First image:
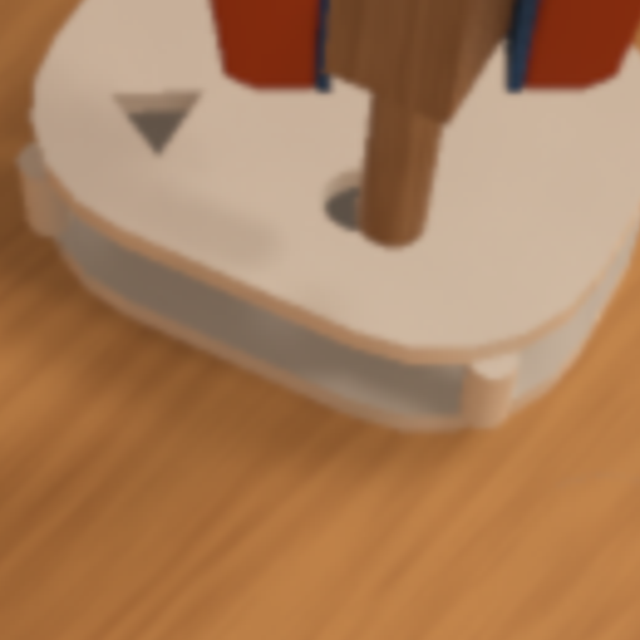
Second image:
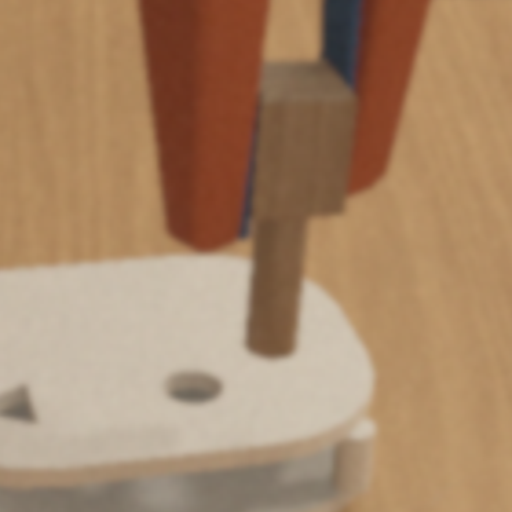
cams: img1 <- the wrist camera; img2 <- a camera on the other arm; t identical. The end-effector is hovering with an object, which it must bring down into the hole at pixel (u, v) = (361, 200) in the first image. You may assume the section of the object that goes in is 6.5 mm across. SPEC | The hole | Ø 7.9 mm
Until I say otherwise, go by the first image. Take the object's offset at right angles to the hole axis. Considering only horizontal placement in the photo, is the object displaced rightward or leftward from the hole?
It's displaced rightward.
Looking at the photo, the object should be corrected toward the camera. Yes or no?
No
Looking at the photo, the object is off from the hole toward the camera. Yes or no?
Yes
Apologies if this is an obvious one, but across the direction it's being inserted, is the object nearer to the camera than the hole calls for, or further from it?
nearer
